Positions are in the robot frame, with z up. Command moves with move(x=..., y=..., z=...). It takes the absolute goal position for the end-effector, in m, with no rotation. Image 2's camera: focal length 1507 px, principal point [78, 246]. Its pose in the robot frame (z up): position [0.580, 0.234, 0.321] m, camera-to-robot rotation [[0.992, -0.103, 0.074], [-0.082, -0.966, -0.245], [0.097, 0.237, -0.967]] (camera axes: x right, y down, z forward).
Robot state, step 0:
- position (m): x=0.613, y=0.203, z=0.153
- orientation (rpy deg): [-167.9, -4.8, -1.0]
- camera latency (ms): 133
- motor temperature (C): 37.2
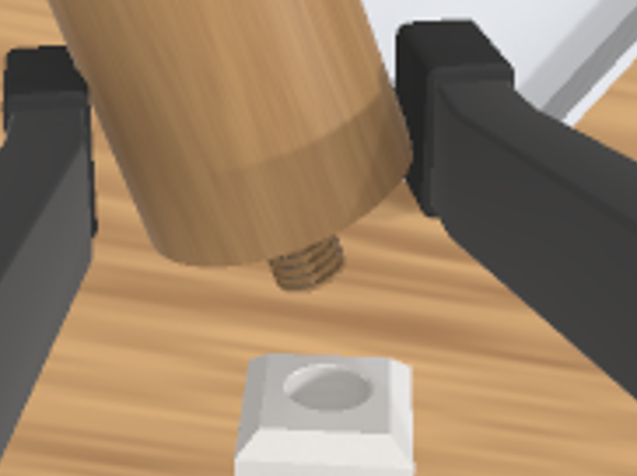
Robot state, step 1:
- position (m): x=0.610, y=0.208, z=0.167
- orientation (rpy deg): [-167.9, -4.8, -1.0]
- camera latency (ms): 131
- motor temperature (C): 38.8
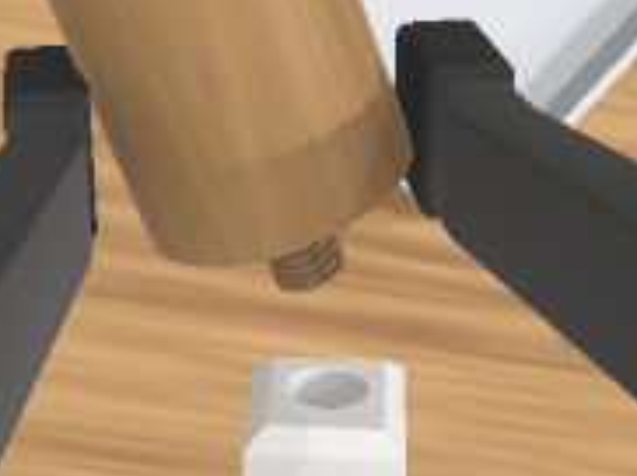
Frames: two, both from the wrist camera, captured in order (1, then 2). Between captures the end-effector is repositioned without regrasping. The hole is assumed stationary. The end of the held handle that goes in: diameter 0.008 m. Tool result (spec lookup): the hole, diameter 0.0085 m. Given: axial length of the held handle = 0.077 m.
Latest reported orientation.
[-167.9, -4.8, -1.0]
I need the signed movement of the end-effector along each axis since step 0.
x=-0.003, y=0.005, z=0.014
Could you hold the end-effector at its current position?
move(x=0.610, y=0.208, z=0.167)
